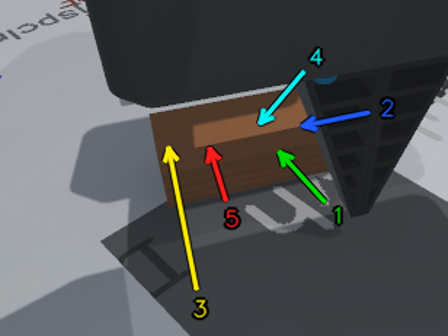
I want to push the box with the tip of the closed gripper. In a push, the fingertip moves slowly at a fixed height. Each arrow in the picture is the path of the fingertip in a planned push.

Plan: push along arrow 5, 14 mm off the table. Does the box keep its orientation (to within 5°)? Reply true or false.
false
